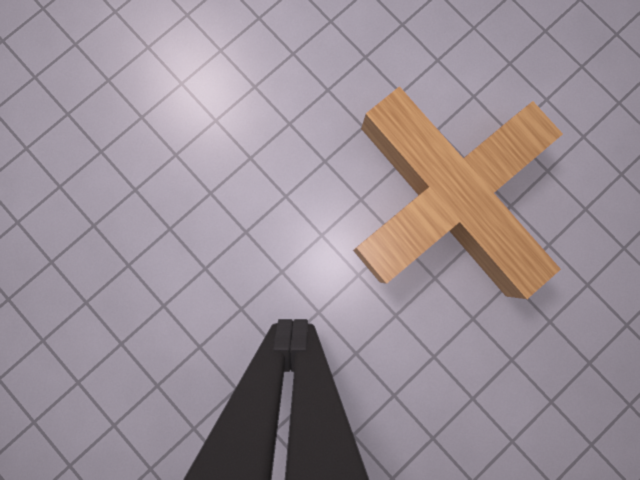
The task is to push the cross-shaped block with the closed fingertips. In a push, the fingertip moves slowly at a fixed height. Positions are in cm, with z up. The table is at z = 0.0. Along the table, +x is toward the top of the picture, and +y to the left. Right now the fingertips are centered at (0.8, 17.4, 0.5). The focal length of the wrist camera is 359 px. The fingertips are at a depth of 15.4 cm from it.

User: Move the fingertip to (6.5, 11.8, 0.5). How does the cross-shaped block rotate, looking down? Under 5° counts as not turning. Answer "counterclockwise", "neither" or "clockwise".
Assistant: clockwise

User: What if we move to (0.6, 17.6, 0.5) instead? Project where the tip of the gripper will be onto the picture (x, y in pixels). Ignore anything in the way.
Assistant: (286, 333)

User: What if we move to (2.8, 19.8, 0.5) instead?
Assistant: (236, 281)

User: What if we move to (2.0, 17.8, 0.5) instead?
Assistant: (284, 301)

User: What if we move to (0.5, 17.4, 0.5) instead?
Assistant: (293, 336)
